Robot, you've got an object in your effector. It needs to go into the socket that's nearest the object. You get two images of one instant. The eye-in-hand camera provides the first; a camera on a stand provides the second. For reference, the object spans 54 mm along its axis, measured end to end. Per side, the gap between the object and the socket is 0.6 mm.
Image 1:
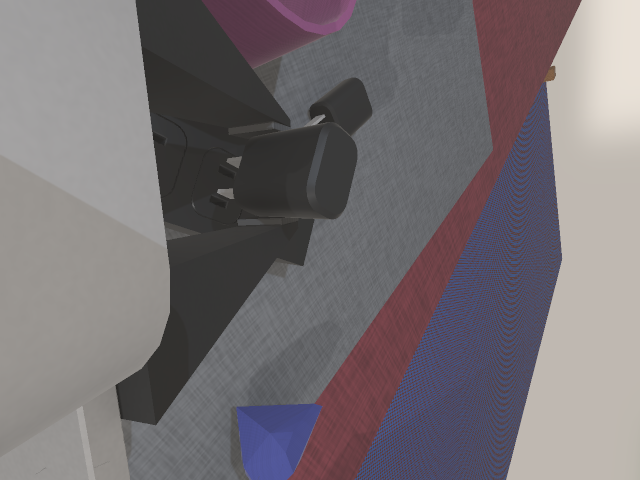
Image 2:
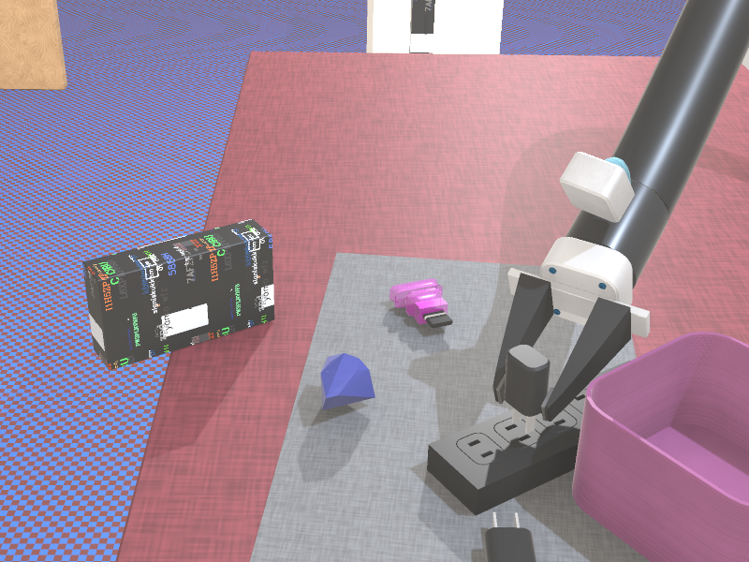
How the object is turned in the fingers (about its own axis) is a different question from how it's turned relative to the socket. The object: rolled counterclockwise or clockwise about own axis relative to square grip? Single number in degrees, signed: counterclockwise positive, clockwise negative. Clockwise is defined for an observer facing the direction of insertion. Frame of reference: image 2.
-25

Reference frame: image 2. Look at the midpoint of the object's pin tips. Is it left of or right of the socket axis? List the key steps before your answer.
Tip at [523, 426], socket at [517, 432]
Gap along the axis ≈ 5.4 mm
Pushed straight in, it lands at [522, 433]
Its miss has a component of 4.7 px right
Scale that way ≈ 1.6 px/mm
Offset = 4.7 / 1.6 = 2.9 mm
Final answer: right

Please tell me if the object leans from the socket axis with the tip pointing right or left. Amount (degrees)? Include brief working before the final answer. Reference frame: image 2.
Tip at [523, 426]
50 mm back along its center line: [528, 361]
If it were straight, that would be at [530, 360]
The difference has a component of 2.5 px left
At about 1.68 px/mm, that's 2.5 / 1.68 = 1.5 mm
Its rear end leans asin(1.5 / 50) = 2° that way, so its tip points right
Final answer: 2 degrees right

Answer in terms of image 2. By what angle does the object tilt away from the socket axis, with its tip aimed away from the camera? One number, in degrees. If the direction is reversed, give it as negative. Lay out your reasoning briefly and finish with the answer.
Tip at [523, 426]
50 mm back along its center line: [528, 361]
If it were straight, that would be at [530, 360]
The difference has a component of 1.0 px closer to the camera
At about 0.92 px/mm, that's 1.0 / 0.92 = 1.1 mm
Its rear end leans asin(1.1 / 50) = 1° that way, so its tip points farther from the camera
Final answer: 1

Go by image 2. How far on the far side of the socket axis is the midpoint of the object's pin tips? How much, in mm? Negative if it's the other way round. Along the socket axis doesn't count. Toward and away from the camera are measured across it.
-0.4
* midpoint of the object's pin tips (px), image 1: [228, 178]
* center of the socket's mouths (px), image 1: [223, 186]
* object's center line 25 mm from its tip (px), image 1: [271, 175]
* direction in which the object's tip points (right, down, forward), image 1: [-0.75, -0.07, 0.65]
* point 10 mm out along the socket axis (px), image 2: [519, 419]
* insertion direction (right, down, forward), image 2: [-0.02, 0.87, 0.50]
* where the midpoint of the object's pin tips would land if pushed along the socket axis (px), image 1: [220, 179]

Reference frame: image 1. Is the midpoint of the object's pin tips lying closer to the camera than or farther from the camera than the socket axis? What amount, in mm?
0.5 mm closer
